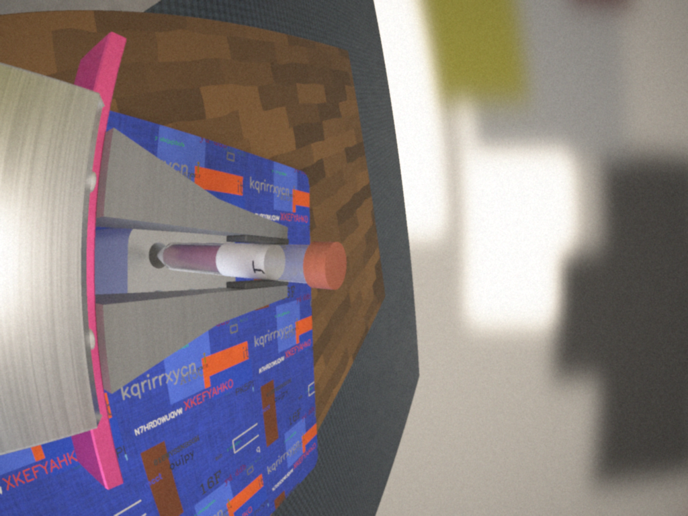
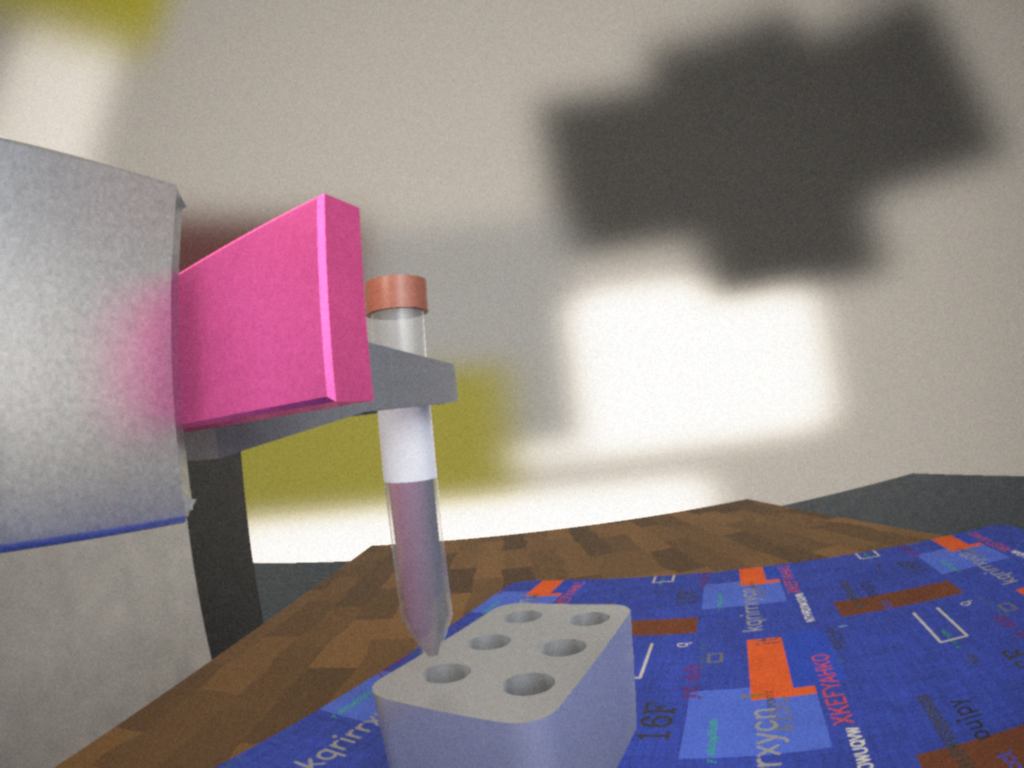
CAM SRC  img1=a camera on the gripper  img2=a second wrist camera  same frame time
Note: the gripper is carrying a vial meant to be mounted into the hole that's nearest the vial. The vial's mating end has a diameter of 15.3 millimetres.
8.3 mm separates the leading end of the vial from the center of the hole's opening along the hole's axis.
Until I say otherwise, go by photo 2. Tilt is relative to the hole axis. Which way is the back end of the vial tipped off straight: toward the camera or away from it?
The back end is tipped toward the camera.
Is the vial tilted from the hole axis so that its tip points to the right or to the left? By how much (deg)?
0°
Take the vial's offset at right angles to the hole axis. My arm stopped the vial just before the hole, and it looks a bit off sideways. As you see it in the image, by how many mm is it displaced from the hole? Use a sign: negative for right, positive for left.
+3.3 mm
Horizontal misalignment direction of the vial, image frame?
left
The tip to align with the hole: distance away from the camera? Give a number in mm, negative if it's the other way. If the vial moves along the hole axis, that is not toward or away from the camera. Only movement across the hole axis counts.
4.6
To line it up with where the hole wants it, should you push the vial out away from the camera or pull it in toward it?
Push out
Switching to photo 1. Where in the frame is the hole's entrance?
(158, 255)
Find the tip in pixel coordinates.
(159, 255)
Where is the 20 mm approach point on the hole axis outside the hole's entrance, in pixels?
(179, 255)
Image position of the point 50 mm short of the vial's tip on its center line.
(218, 258)
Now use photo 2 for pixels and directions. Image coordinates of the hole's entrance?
(446, 672)
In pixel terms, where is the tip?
(433, 656)
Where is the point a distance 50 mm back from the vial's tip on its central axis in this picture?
(412, 499)
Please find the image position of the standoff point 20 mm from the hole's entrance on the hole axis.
(437, 616)
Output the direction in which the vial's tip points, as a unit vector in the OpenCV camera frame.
[0.09, 0.99, -0.05]
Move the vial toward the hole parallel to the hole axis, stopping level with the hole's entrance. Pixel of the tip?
(436, 679)
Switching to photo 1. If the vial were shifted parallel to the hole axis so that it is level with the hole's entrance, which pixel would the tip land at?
(151, 255)
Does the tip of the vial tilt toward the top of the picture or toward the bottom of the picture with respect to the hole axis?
Up
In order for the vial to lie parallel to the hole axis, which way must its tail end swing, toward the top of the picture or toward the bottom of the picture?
Up
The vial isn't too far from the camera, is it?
No, it isn't.
